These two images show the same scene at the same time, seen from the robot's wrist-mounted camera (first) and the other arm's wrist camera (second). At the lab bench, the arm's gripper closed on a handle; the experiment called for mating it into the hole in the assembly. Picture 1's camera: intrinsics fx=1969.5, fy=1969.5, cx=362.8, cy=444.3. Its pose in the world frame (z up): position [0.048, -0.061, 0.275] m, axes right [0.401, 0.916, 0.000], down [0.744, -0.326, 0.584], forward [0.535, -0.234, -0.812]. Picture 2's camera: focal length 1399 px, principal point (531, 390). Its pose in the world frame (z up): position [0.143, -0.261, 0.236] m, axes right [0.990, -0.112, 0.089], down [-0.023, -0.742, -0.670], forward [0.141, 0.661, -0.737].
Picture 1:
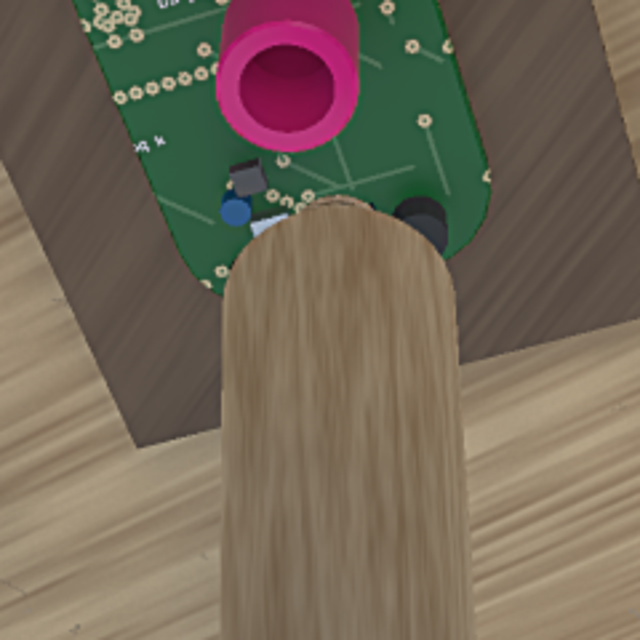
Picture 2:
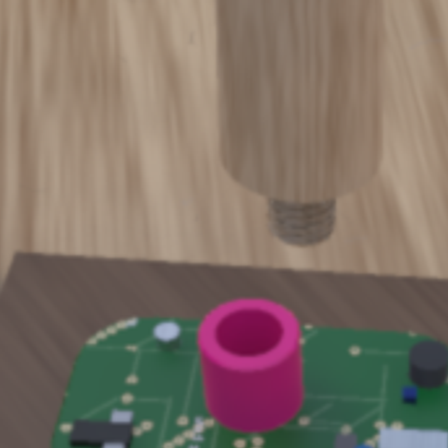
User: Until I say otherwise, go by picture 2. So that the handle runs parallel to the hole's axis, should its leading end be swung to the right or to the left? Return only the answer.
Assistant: right
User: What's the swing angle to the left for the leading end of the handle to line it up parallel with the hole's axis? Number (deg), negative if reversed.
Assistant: -2
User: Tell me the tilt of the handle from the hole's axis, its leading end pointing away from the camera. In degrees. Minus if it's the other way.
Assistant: -1
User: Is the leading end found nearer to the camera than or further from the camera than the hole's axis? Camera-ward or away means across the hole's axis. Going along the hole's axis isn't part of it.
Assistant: further
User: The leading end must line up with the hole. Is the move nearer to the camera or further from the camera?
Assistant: nearer
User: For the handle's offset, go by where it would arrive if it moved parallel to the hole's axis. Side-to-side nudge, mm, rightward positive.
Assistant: -9 mm
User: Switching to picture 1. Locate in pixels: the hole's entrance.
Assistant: (286, 89)
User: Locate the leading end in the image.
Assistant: (337, 234)
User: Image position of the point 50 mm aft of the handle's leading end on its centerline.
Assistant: (345, 545)
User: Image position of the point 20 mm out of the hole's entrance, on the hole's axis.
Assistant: (280, 176)
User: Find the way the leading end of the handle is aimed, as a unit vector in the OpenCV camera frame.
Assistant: [-0.02, -0.60, 0.80]
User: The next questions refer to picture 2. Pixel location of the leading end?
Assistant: (302, 226)
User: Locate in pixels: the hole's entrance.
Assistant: (249, 332)
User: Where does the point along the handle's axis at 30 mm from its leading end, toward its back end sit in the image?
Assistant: (300, 51)
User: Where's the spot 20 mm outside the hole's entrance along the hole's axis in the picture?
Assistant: (240, 235)
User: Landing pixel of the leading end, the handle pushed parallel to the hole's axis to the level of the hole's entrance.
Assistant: (305, 320)
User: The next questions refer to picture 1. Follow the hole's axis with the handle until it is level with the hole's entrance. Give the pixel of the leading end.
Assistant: (339, 147)
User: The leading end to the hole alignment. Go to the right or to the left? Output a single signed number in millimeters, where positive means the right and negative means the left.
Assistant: -6
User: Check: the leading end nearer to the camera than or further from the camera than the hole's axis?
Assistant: further
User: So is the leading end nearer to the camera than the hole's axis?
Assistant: no
